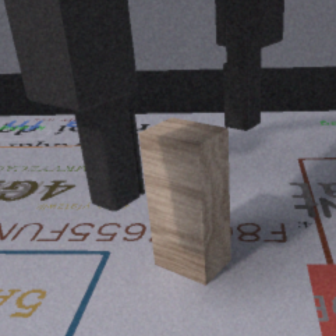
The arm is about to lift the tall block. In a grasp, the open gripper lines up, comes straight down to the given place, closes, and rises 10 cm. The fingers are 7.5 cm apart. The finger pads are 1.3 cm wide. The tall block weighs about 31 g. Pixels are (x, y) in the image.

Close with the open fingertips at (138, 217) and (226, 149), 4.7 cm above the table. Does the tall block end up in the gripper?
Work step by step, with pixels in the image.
Way in: clear.
The fingers overlap it by 2.4 cm from their tips.
Width at the pads: 2.3 cm
Once gripped, the pads press on it head-on.
Weight: about 31 g
Center of mass: (188, 201), 0.0 cm horizontally from the middle of where it's gripped
The pads can hold that.
Answer: Yes.
